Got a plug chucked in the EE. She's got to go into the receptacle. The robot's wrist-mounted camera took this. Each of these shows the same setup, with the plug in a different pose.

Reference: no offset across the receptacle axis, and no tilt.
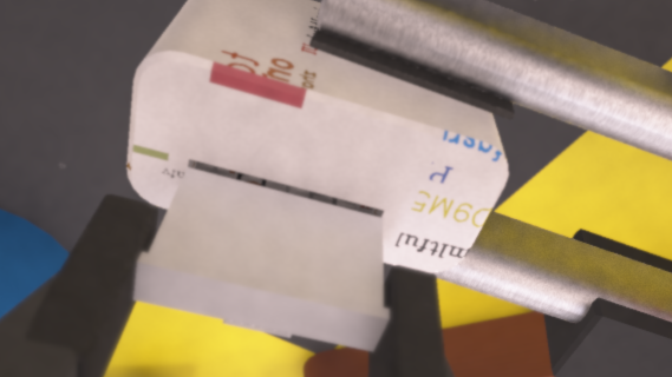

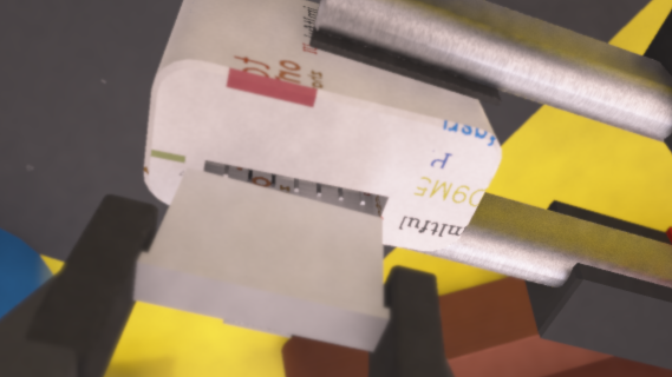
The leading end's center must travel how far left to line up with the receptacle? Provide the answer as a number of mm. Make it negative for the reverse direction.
-2.1
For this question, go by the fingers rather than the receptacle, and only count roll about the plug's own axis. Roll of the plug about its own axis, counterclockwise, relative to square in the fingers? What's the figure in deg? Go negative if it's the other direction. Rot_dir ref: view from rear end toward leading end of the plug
0
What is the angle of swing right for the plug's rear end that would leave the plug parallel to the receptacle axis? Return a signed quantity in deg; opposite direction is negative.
+6
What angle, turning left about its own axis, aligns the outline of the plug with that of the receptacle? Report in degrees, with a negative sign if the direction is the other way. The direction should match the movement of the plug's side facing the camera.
0
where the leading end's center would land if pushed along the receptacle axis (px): (284, 181)

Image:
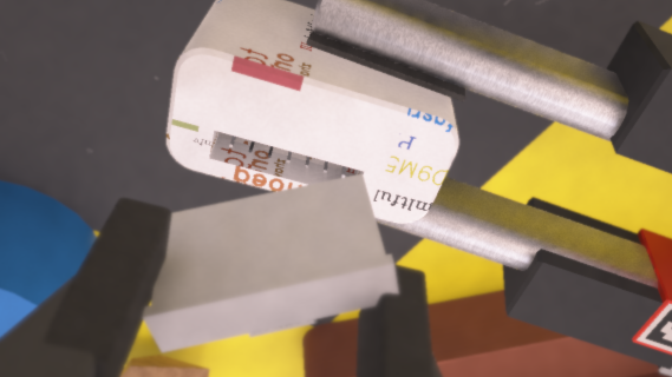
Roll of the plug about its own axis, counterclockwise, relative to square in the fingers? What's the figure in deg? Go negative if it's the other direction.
+26
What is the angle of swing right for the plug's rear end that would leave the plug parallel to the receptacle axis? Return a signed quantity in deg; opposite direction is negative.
-9
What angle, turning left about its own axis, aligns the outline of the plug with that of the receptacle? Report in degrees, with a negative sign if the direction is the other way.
-26
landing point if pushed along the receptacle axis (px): (291, 118)
